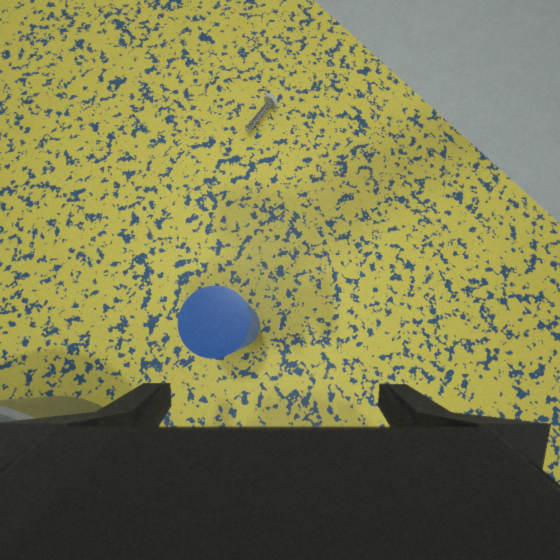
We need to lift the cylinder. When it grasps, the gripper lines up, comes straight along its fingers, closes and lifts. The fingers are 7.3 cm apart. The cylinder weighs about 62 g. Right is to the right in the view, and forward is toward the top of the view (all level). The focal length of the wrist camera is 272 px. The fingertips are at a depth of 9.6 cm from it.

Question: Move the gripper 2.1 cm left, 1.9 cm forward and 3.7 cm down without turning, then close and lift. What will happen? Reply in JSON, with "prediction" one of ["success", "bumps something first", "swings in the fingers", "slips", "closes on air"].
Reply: {"prediction": "success"}

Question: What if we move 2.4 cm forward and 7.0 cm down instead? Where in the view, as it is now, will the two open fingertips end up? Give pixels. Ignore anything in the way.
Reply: (216, 328) and (334, 329)

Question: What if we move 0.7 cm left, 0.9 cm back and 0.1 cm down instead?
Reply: (151, 421) and (360, 421)

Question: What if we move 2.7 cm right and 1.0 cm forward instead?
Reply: (249, 363) and (450, 364)

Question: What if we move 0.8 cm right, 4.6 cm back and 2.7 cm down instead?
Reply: (207, 495) and (380, 495)

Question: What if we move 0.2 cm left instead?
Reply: (165, 393) and (372, 394)

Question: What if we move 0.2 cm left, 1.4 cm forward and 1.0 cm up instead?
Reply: (156, 355) and (379, 356)

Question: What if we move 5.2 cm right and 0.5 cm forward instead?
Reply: (317, 379) and (518, 380)

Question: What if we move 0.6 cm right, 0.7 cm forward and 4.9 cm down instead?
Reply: (218, 360) and (355, 360)
